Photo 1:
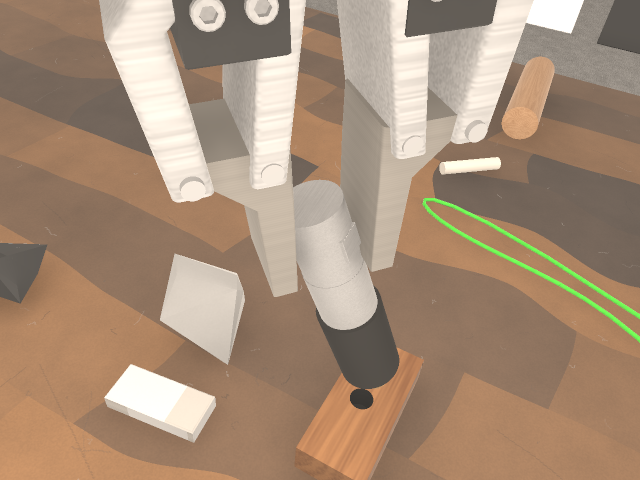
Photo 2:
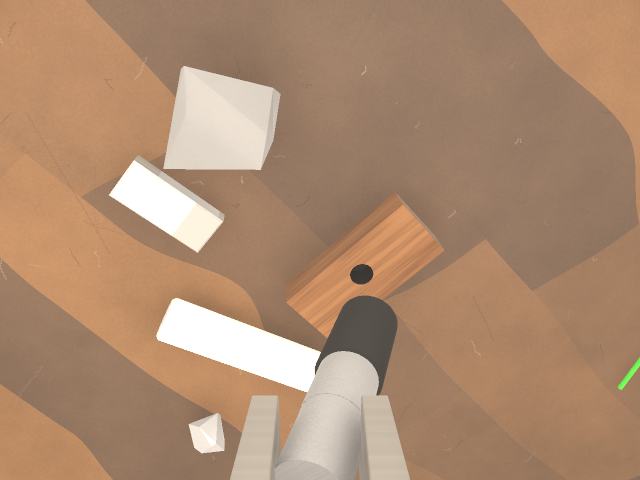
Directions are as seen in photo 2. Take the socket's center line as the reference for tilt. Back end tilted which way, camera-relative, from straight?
Toward the camera.

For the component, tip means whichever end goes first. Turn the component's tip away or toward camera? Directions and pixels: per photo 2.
toward

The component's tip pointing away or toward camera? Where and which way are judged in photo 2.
away

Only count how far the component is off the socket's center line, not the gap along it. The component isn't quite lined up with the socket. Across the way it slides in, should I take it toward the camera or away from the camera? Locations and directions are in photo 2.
toward

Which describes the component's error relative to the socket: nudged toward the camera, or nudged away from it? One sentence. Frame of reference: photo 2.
It's nudged away from the camera.

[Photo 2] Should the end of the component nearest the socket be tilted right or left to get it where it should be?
left

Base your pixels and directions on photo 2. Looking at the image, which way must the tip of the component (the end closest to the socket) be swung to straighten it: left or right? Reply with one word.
left

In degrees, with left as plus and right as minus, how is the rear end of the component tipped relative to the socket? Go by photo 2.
+18°
